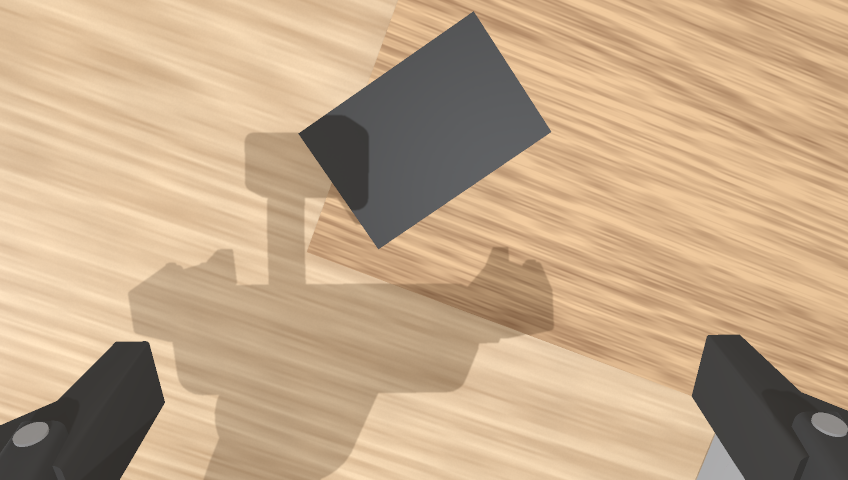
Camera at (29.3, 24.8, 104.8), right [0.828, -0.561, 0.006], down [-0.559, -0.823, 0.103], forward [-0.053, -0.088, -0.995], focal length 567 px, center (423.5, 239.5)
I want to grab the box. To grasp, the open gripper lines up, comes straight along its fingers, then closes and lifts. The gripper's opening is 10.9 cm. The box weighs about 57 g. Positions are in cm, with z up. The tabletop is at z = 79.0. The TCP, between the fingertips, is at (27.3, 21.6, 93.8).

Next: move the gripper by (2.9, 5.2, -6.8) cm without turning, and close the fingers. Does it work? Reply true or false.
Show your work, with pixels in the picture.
Open fingertips: (232, 111) and (584, 108)
Their height above the table: 8.0 cm
Way in: clear.
The fingers overlap it by 1.3 cm from their tips.
Width at the pads: 7.4 cm
Once gripped, the pads press on it head-on.
Weight: about 57 g
Center of mass: (424, 143)
The pads can hold that.
Answer: true
